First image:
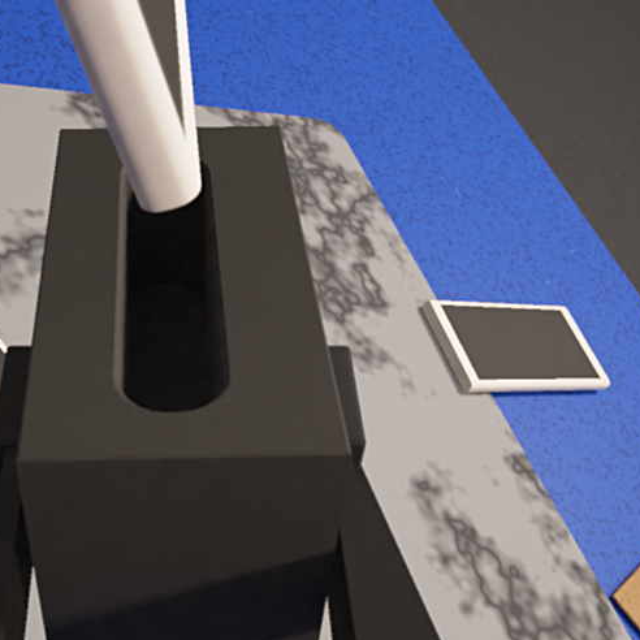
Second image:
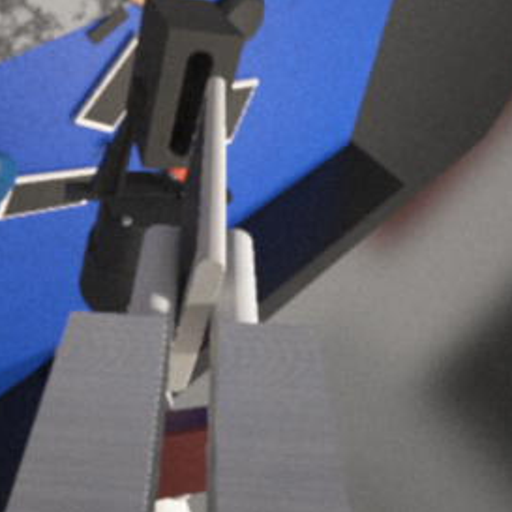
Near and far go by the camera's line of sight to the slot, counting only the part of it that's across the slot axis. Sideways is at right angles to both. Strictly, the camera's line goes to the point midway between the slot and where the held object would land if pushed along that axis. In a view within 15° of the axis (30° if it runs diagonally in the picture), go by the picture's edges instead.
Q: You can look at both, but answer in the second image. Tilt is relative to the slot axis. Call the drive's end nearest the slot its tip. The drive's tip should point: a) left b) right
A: a
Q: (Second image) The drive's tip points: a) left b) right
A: b
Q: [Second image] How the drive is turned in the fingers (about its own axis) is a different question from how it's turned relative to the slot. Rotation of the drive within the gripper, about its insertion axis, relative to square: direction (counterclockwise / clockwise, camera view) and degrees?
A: clockwise, 10°
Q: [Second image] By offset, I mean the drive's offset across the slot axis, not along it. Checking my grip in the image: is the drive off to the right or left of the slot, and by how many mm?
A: Right, 1.2 mm
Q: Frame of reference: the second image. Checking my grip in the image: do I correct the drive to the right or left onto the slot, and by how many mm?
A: Left, 1.2 mm
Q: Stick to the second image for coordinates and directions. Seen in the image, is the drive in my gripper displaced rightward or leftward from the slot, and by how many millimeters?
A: Rightward, 1.2 mm
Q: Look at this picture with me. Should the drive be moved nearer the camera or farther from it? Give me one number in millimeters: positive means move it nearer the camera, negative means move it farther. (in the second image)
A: -1.9 mm
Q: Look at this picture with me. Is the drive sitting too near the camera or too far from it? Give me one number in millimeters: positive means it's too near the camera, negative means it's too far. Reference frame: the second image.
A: +1.9 mm
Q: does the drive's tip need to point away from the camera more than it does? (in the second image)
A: no
